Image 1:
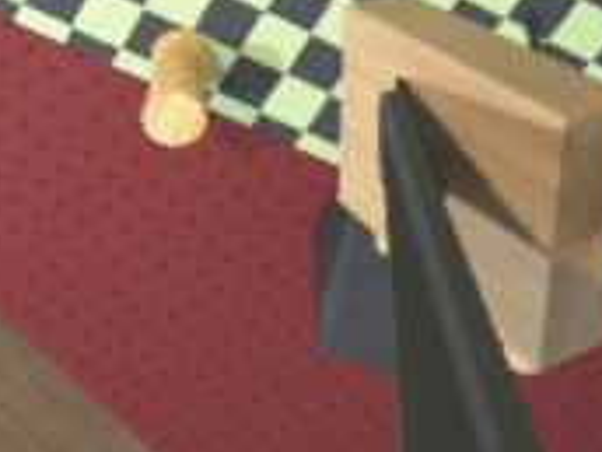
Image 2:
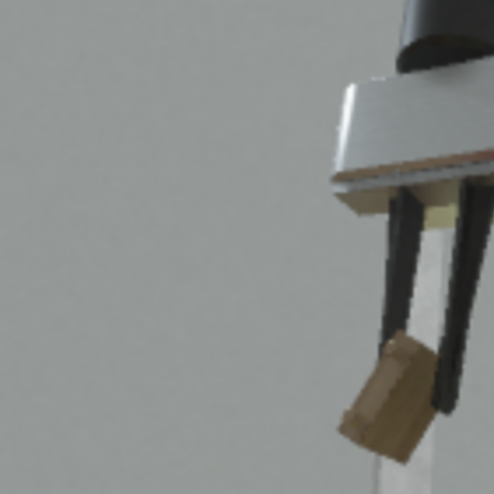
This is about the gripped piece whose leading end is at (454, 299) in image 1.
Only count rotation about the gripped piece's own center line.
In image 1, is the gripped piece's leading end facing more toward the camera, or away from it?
Away

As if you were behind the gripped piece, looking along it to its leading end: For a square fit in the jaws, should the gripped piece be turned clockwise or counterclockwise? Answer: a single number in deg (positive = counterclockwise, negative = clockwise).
-28.3

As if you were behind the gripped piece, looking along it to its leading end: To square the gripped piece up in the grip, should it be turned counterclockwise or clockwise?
Clockwise

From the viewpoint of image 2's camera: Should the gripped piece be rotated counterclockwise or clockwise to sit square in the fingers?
Counterclockwise

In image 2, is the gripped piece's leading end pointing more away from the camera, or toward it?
Toward

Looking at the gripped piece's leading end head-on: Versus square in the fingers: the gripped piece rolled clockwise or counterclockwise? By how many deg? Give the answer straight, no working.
Clockwise, 28.3 degrees
